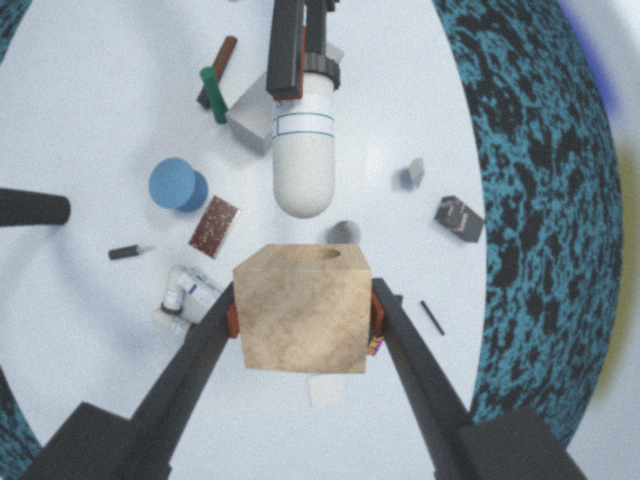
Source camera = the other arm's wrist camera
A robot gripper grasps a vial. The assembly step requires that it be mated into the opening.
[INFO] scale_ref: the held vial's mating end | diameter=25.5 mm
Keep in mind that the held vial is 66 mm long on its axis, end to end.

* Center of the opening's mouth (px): (309, 253)
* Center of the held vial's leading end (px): (304, 218)
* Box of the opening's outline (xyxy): [278, 247, 340, 260]
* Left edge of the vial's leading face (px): (298, 218)
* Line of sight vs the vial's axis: 85°
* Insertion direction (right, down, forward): [0.01, 0.99, 0.17]
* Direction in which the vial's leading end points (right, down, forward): [0.01, 0.99, 0.17]
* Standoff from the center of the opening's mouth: 14.7 mm
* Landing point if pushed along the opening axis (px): (305, 253)
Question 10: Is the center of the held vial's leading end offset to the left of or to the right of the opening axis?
Left
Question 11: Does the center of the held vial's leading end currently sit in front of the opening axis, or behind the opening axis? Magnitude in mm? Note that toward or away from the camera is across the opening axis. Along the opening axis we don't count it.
Behind, 0.6 mm
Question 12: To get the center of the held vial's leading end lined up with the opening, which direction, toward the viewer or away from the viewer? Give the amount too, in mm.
Toward, 0.6 mm
